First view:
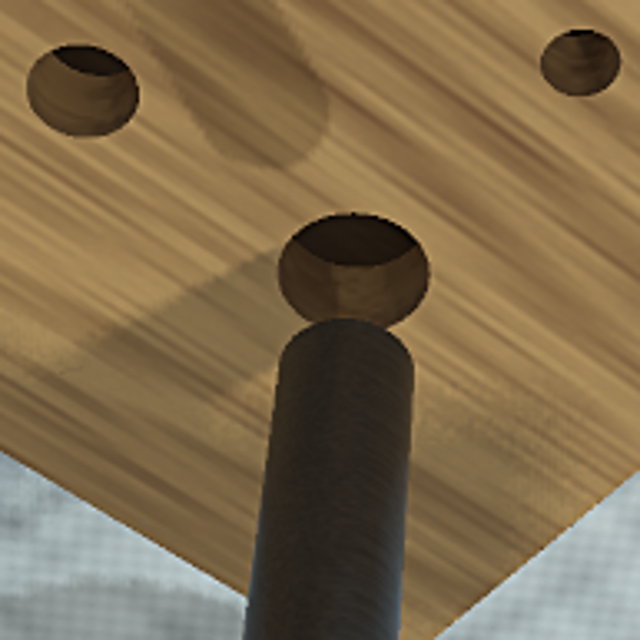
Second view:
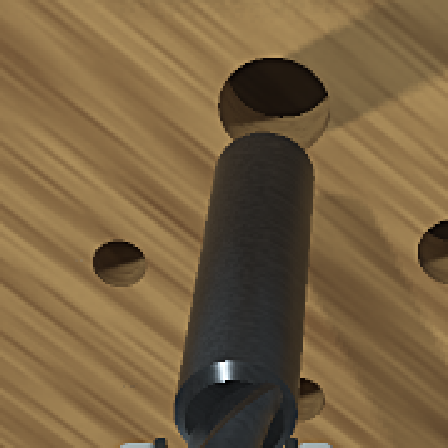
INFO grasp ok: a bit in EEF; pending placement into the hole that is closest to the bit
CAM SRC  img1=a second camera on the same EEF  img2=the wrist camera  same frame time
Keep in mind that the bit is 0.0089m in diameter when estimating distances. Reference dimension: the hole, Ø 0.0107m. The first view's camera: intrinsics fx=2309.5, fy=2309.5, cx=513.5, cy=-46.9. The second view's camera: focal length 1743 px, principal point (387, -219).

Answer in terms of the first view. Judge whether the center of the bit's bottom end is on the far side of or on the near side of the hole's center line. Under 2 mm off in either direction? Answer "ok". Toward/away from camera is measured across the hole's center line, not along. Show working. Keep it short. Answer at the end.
The first view: leading end at (347, 362), hole at (353, 274)
The second view: leading end at (265, 171), hole at (274, 108)
Let g be the gap along the axis, d the offset away from the first view's camera, and s the offset to the right in the first view
s ≈ -0.1 mm
In the first view it looks 5.8 mm out along the axis: 0.62 g + 0.78 d = 5.8
In the second view it looks 5.5 mm out along the axis: 0.5 g - 0.86 d + 0.07 s = 5.5
Solving: g = 10.1 mm, d = -0.6 mm
Answer: ok
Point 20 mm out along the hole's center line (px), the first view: (341, 476)
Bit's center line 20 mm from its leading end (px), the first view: (326, 588)
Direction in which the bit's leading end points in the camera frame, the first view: [0.00, -0.50, 0.86]
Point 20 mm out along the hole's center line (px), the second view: (254, 228)
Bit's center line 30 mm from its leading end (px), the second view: (237, 394)
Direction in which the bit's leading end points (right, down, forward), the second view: [0.00, -0.33, 0.94]
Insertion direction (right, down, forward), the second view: [0.02, -0.32, 0.95]
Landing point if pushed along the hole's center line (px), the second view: (274, 114)
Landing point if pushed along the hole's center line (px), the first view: (353, 267)
